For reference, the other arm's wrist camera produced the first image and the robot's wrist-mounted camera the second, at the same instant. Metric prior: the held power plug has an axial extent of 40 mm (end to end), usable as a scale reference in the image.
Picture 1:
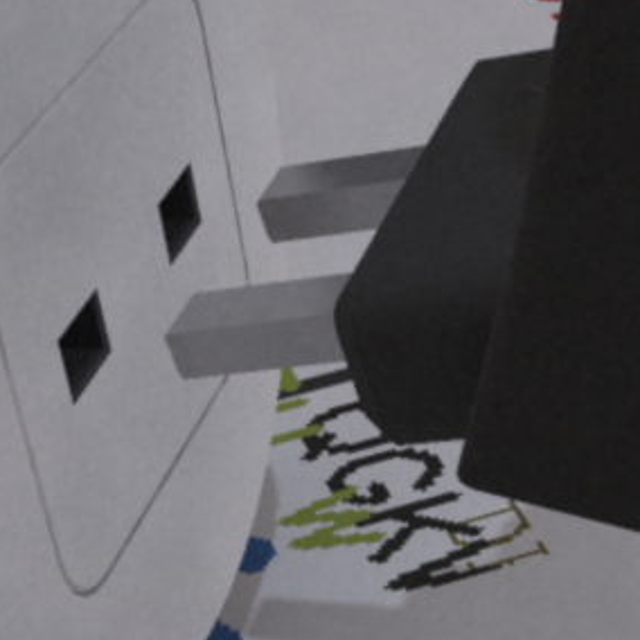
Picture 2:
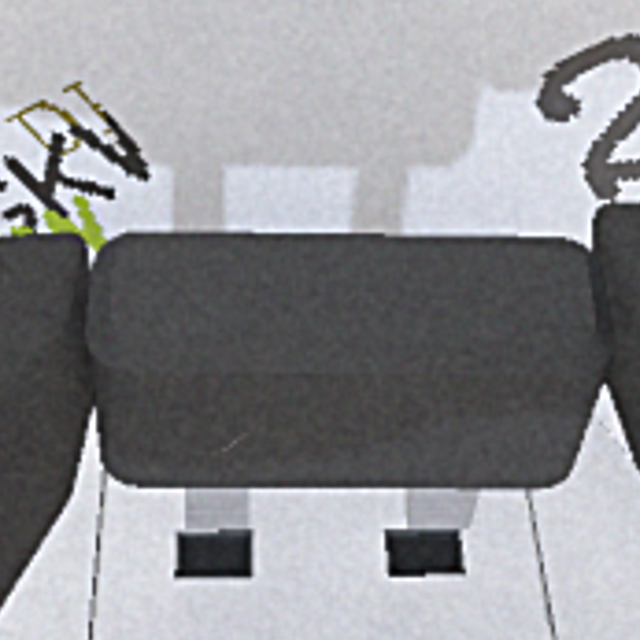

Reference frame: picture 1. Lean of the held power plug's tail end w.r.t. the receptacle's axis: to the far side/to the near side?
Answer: Near side

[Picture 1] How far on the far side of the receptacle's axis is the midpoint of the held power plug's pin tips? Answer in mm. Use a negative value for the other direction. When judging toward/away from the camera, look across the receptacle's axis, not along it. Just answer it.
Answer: -0.9

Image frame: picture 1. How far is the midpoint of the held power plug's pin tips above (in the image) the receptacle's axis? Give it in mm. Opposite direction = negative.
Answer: 1.0
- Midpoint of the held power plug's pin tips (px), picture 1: (229, 267)
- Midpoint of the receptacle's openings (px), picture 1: (135, 276)
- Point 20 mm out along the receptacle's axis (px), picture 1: (367, 284)
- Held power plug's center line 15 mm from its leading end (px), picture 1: (401, 244)
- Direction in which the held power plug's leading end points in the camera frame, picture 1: [-0.93, 0.06, 0.35]
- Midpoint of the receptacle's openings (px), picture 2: (320, 552)
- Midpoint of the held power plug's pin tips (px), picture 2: (327, 513)
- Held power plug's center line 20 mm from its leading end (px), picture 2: (339, 411)
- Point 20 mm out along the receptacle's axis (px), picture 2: (329, 429)
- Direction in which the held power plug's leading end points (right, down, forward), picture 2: [-0.05, 0.66, 0.75]
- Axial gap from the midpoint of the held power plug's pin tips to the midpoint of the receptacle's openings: 8.6 mm
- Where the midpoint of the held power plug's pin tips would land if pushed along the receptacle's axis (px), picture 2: (323, 563)
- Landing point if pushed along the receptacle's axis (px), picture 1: (130, 264)
